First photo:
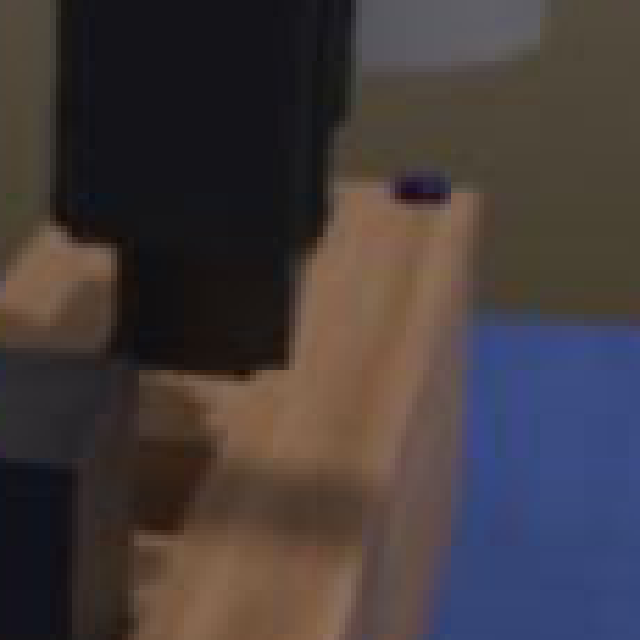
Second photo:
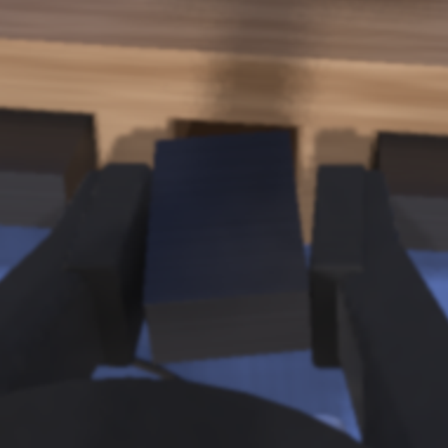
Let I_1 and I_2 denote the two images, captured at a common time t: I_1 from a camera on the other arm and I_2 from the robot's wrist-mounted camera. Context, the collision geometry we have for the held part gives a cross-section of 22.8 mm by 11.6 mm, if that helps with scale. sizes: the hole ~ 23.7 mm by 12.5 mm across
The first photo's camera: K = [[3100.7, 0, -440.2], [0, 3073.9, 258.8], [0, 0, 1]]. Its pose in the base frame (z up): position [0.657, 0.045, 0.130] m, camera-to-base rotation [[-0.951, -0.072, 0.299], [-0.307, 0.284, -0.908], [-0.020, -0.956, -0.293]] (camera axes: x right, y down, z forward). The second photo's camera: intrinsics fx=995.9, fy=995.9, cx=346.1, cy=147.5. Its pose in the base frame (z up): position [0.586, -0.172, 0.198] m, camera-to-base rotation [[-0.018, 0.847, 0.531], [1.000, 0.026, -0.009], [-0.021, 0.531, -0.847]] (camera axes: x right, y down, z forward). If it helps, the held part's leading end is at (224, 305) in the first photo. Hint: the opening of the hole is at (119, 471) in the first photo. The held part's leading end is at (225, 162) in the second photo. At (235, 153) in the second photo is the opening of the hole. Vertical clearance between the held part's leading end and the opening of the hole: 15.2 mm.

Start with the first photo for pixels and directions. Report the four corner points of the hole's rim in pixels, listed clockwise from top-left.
(72, 417), (219, 431), (172, 531), (13, 514)

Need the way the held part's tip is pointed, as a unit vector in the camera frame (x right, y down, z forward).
[0.09, 0.91, 0.41]

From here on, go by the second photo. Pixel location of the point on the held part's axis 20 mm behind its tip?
(227, 234)

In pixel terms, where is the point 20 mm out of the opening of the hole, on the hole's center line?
(221, 215)

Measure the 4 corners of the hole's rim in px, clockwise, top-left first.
(171, 121), (298, 129), (296, 184), (174, 177)

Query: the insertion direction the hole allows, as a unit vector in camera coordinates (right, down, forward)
[0.02, -0.53, 0.85]

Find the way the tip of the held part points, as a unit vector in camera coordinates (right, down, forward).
[-0.12, -0.56, 0.82]

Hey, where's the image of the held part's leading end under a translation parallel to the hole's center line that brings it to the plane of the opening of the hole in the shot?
(235, 118)

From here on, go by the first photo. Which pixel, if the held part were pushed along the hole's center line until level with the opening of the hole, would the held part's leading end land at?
(216, 481)

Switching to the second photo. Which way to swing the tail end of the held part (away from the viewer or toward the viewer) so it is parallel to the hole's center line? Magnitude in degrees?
0 degrees

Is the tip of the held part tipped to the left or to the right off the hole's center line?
Left

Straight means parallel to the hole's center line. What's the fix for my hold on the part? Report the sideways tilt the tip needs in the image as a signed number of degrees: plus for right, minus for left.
8°

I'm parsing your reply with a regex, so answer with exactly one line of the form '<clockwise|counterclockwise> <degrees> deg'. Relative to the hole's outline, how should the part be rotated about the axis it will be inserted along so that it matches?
clockwise 4 deg

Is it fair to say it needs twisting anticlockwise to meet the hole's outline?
No

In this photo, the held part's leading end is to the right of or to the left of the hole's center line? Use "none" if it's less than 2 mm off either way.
none

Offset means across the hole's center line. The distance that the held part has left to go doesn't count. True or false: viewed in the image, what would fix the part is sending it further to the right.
True

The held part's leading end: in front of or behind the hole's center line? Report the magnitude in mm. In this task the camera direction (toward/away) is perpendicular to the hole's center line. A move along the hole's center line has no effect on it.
8 mm in front

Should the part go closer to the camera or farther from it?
Farther

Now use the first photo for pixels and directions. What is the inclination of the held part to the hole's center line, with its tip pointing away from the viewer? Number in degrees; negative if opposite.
8

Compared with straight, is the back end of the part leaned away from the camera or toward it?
Toward the camera

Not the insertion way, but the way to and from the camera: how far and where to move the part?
1 mm farther from the camera
